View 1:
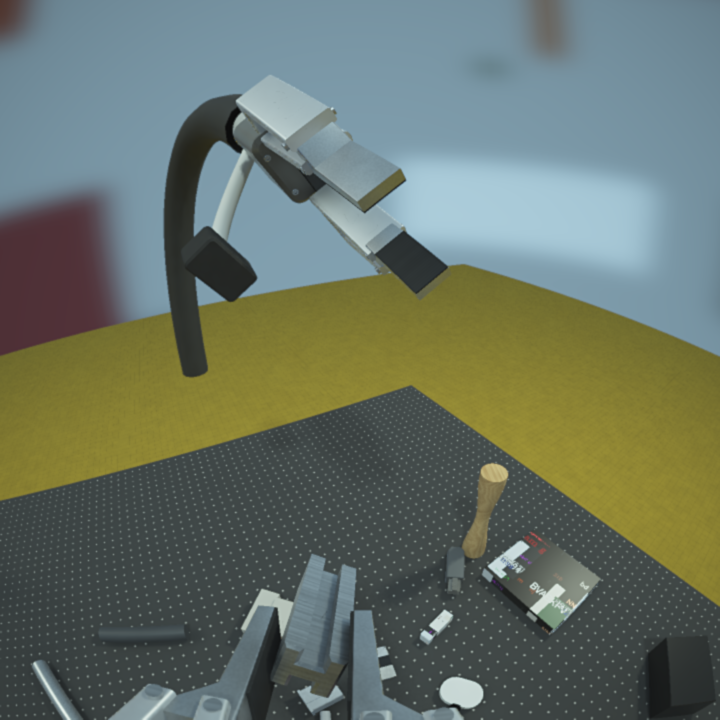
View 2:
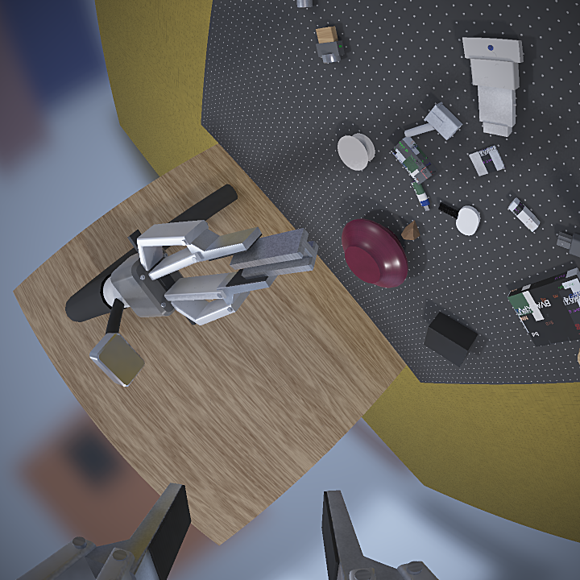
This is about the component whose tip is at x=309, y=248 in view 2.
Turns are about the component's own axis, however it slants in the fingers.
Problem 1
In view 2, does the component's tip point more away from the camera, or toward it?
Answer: toward

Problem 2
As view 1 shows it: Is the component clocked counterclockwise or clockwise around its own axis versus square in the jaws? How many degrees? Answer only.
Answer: 20° clockwise
